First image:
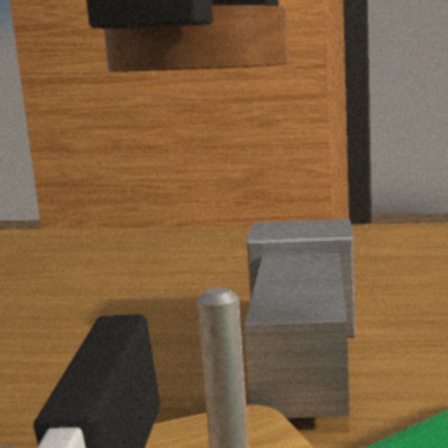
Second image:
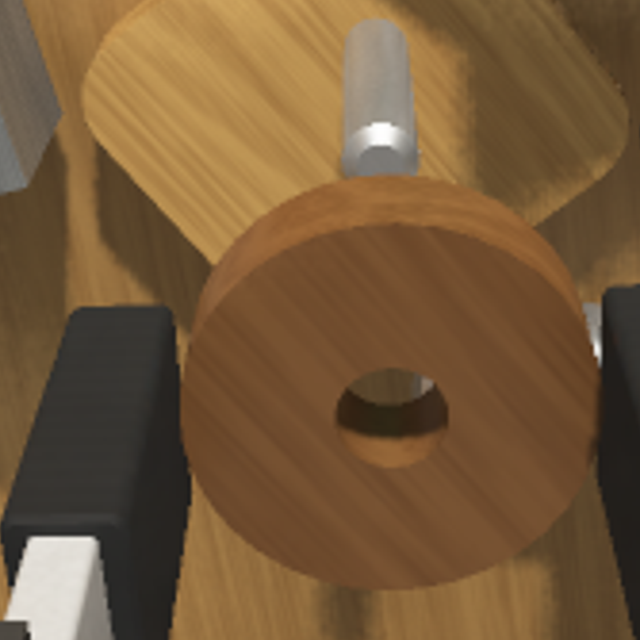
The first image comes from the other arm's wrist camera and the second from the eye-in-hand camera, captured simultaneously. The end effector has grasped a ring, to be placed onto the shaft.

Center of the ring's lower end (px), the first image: (200, 68)
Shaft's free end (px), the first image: (217, 291)
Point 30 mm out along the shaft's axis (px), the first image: (207, 155)
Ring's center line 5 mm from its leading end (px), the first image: (197, 42)
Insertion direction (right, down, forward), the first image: [0.03, 0.96, 0.28]
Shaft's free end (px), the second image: (380, 166)
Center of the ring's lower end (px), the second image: (389, 358)
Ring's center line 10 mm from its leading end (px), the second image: (391, 413)
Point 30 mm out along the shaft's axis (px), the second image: (385, 274)
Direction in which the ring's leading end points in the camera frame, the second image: [0.02, -0.42, 0.91]
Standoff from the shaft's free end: 47.9 mm
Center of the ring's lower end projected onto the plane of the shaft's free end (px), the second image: (381, 166)
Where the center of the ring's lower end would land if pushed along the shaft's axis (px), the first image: (216, 291)

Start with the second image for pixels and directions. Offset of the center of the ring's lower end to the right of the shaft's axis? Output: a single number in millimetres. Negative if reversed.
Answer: 0.1

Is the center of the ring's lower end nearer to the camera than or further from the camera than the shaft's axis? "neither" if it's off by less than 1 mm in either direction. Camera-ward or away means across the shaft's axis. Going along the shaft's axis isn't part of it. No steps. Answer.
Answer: neither
